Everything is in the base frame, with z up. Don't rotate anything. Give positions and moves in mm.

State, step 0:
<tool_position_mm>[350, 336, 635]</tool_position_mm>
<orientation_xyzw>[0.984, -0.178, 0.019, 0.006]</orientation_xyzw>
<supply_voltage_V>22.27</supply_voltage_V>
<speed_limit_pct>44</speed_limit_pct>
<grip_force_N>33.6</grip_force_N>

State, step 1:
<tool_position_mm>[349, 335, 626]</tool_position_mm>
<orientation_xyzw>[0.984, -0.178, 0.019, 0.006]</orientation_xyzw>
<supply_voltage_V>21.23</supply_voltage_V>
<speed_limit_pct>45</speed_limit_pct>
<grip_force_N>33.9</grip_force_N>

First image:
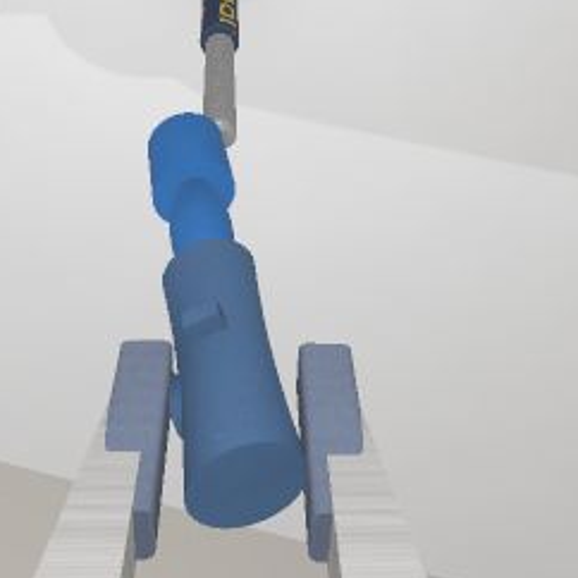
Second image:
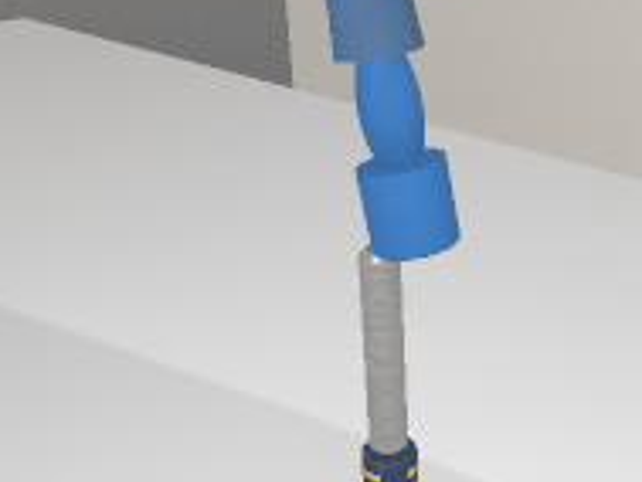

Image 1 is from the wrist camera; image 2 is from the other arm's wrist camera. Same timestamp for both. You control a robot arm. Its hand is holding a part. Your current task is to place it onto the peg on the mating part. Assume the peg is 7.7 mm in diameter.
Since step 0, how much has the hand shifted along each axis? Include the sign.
[-1, -1, -9]
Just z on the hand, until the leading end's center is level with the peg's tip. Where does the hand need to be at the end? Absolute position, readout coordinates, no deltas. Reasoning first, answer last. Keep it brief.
Now at [349, 335, 626]
Move by [0, 0, -1]
x: 349 + 0 = 349
y: 335 + 0 = 335
z: 626 - 1 = 625
Answer: [349, 335, 625]
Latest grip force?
33.9 N
